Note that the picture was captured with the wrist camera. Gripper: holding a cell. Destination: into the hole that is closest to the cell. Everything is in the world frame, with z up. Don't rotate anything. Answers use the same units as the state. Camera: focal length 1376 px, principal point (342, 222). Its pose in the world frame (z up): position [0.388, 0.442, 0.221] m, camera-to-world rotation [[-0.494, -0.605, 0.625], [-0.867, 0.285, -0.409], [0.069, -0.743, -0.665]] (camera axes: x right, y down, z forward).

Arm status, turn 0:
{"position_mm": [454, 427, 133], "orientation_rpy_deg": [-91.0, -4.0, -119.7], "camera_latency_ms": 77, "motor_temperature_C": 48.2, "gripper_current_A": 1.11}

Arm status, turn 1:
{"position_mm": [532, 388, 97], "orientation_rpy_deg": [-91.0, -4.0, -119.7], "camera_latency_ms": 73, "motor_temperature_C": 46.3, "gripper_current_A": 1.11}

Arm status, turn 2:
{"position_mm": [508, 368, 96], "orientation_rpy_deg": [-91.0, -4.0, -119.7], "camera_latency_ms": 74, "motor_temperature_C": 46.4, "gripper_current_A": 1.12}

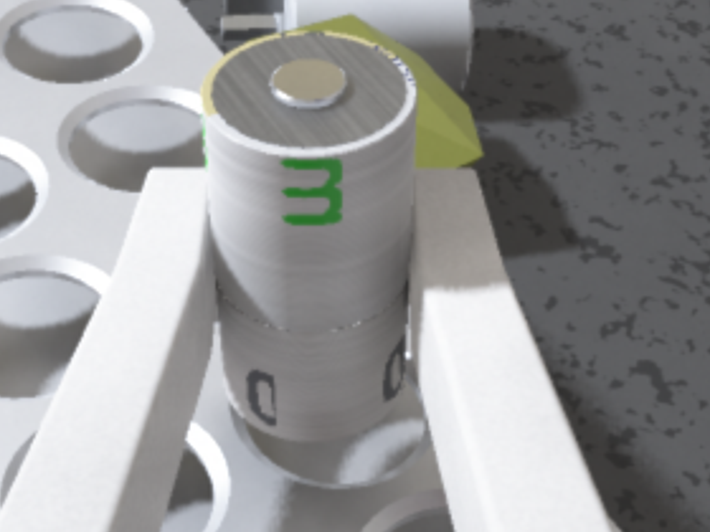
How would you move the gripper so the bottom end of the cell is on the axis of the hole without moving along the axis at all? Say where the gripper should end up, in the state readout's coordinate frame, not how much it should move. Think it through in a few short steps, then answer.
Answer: Now at [508, 368, 96]
Move by [-2, -3, 0]
x: 508 - 2 = 506
y: 368 - 3 = 365
z: 96 + 0 = 96
So: [506, 365, 96]
